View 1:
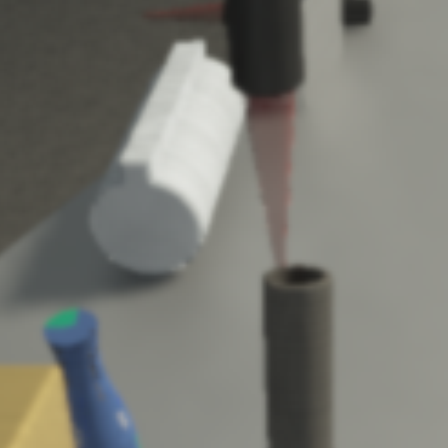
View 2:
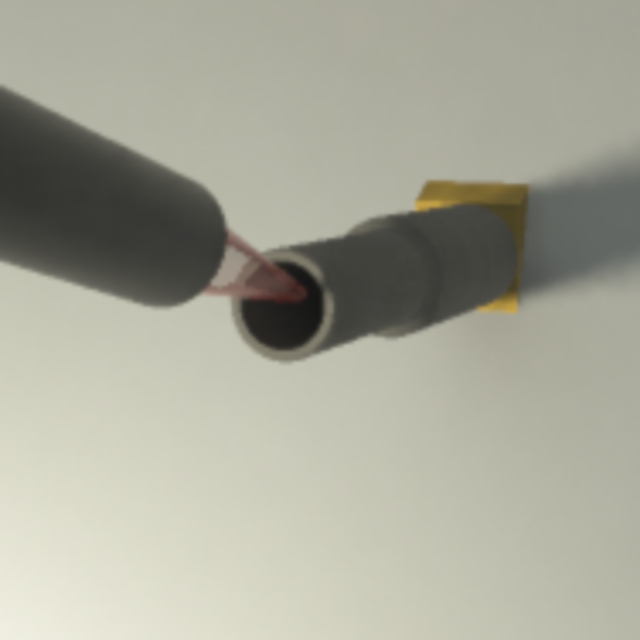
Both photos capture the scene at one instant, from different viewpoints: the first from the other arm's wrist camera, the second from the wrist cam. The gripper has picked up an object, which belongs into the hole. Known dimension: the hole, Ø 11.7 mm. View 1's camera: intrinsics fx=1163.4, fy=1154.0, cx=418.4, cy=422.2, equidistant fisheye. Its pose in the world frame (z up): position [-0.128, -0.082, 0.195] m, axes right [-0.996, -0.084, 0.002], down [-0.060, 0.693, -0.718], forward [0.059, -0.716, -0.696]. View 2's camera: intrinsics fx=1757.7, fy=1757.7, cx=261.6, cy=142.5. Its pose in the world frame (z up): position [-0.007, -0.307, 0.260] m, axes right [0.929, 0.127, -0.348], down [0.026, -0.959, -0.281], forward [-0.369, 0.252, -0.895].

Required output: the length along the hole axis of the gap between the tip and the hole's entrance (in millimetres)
2.8 mm

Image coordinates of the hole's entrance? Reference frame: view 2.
[282, 305]

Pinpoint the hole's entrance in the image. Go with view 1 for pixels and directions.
[296, 275]

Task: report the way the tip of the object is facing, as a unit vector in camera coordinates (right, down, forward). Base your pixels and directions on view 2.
[0.36, 0.21, 0.91]

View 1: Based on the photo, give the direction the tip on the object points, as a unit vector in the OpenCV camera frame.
[-0.01, 0.77, 0.64]

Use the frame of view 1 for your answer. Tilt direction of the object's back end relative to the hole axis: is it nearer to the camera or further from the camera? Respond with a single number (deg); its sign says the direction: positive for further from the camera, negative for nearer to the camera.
-13

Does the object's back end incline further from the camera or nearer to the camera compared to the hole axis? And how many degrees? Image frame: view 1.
nearer, 13°

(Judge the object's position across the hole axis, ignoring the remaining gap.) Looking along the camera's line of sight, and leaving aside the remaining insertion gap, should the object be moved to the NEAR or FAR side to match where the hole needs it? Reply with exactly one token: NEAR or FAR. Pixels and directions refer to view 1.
FAR

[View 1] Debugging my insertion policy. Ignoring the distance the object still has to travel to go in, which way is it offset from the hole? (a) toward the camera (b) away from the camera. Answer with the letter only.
a

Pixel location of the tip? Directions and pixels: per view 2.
[297, 293]

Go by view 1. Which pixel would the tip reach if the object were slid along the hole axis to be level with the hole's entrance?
[280, 278]

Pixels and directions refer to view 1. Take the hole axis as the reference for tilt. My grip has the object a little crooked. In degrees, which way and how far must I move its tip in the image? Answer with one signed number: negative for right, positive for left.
2°

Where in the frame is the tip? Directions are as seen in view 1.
[279, 265]

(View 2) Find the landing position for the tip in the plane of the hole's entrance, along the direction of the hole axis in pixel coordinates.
[305, 291]

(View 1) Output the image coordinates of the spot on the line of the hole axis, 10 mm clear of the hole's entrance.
[296, 229]

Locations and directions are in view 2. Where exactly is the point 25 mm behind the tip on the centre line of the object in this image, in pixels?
[223, 264]

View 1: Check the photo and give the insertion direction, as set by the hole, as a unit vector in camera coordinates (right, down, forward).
[-0.03, 0.89, 0.46]

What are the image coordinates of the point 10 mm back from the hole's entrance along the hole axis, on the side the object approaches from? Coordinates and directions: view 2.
[252, 313]

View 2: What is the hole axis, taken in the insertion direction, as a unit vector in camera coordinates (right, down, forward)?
[0.37, -0.01, 0.93]
